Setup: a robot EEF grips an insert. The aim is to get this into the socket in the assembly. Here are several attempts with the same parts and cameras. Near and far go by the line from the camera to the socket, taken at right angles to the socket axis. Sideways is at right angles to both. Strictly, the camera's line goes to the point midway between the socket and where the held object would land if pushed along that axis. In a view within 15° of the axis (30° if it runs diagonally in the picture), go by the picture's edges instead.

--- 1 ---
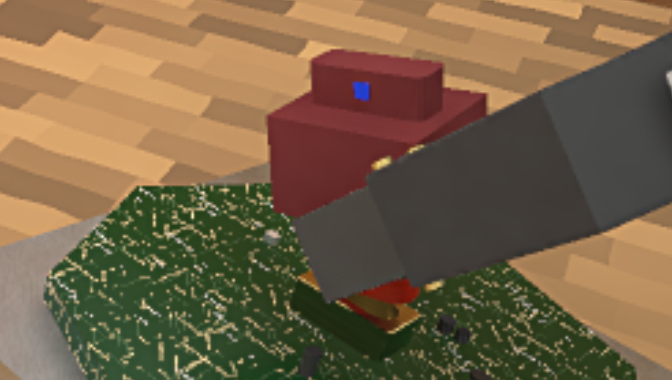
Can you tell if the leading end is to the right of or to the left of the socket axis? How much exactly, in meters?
Right, 0.0040 m
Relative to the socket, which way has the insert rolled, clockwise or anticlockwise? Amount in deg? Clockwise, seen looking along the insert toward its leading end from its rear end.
0°
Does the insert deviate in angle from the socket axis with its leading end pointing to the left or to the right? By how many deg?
Right, 19°
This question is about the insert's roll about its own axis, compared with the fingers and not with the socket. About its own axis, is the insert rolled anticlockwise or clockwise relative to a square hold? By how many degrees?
Clockwise, 2°
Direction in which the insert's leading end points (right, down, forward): [0.14, 0.84, 0.52]

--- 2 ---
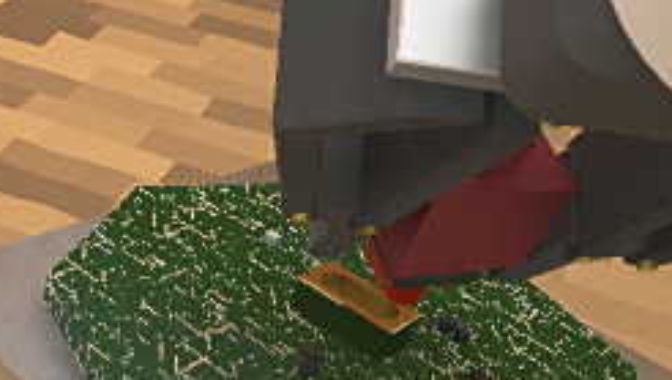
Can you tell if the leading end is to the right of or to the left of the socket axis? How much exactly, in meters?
Right, 0.0059 m
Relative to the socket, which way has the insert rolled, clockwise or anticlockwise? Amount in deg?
Clockwise, 32°
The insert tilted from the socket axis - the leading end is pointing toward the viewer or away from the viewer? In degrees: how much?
Away, 20°
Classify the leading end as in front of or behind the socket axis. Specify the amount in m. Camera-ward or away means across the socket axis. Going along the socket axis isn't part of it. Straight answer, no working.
In front, 0.0022 m
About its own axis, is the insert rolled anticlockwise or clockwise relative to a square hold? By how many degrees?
Anticlockwise, 14°
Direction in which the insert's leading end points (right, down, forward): [-0.11, 0.59, 0.80]

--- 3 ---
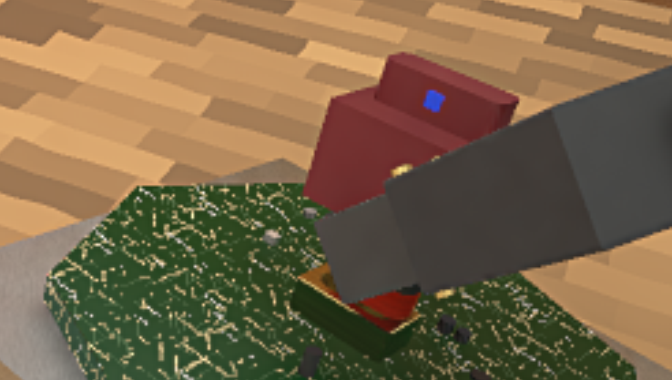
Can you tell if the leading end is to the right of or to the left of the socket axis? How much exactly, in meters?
Right, 0.0035 m
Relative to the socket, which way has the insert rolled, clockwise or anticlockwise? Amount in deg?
0°
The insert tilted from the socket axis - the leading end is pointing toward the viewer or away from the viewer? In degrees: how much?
0°
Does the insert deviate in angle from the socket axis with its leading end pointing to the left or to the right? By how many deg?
Right, 2°
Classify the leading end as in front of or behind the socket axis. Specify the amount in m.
In front, 0.0007 m
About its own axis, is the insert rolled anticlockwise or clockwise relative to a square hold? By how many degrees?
Anticlockwise, 5°
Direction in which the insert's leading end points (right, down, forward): [-0.17, 0.83, 0.53]

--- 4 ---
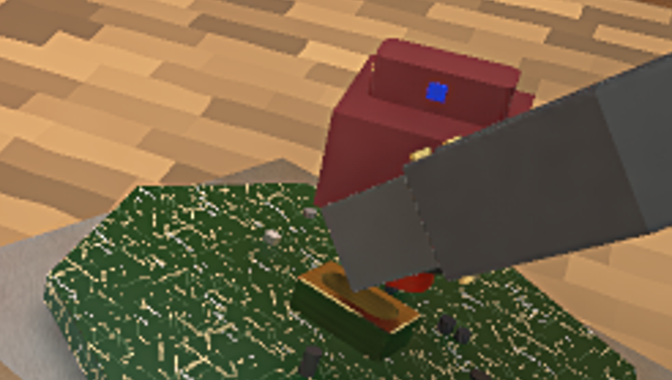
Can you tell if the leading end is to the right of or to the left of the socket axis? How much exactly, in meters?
Right, 0.0053 m
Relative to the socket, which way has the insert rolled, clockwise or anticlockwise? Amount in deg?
Anticlockwise, 19°
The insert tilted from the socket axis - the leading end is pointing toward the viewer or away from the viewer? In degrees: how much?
Away, 10°
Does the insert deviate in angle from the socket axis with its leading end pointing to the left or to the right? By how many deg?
Right, 5°
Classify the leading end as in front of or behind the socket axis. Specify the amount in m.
Behind, 0.0046 m
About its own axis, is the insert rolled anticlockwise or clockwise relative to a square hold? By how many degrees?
Anticlockwise, 19°
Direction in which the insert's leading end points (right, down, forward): [-0.04, 0.75, 0.66]

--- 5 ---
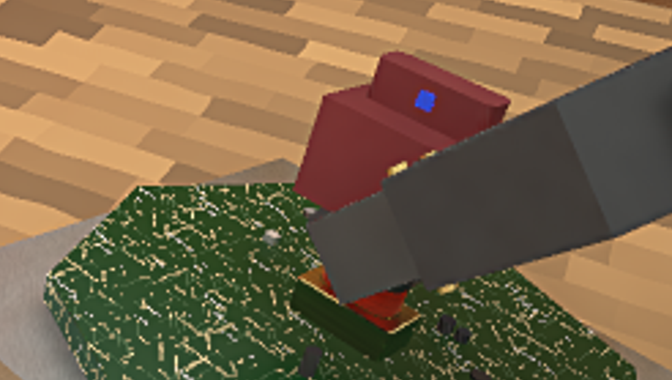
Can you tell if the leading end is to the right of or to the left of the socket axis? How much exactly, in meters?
0.0000 m
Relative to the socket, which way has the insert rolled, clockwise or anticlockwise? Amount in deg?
0°
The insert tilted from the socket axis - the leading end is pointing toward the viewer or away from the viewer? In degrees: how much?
0°
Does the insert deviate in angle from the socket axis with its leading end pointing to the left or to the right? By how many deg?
0°
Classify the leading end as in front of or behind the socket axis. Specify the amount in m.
0.0000 m
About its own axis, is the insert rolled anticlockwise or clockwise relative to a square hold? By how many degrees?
0°
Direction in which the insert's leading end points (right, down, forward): [-0.19, 0.82, 0.55]

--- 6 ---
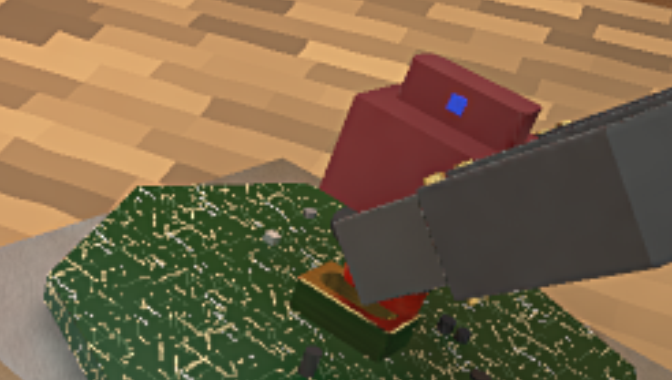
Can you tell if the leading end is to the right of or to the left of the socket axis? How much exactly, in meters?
Right, 0.0050 m
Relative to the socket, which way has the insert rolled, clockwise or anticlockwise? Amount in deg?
0°
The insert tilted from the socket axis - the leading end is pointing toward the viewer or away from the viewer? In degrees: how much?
Away, 1°
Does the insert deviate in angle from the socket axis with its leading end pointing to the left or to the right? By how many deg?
Left, 2°
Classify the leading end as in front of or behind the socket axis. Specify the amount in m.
Behind, 0.0042 m
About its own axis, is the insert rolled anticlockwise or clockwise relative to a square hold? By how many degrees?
0°
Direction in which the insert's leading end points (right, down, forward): [-0.22, 0.79, 0.56]

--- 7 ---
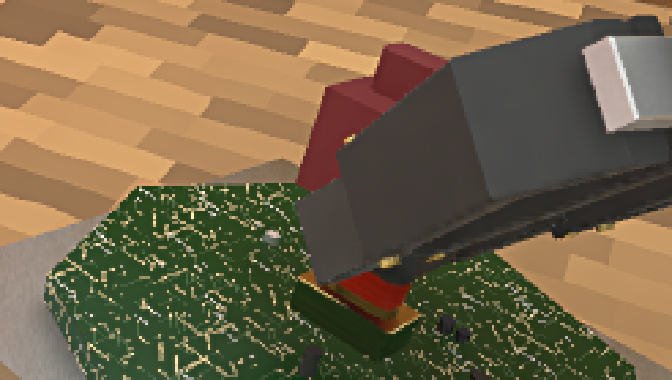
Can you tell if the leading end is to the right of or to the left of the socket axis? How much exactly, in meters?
0.0000 m
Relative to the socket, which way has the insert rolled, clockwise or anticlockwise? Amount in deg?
0°
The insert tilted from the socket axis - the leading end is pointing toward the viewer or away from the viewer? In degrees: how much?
0°
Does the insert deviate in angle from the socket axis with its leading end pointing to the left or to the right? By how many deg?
0°
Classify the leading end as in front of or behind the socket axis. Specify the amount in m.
Behind, 0.0002 m
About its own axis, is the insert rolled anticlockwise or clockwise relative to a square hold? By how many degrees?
Anticlockwise, 16°
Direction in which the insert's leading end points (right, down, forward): [-0.19, 0.82, 0.55]

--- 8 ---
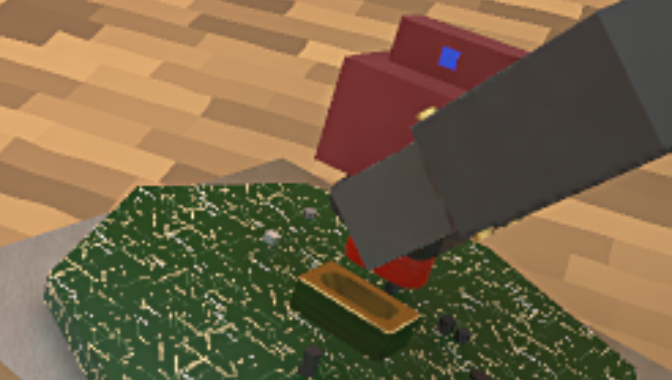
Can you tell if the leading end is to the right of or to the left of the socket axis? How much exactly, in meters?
Right, 0.0036 m
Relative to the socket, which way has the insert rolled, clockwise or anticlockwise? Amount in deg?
0°
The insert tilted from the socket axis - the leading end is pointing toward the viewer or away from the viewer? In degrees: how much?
Toward, 3°
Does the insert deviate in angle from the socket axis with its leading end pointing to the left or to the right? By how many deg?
Right, 2°
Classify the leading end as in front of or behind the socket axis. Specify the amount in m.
In front, 0.0007 m
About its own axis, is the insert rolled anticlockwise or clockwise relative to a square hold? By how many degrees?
0°
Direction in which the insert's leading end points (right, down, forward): [-0.18, 0.85, 0.49]
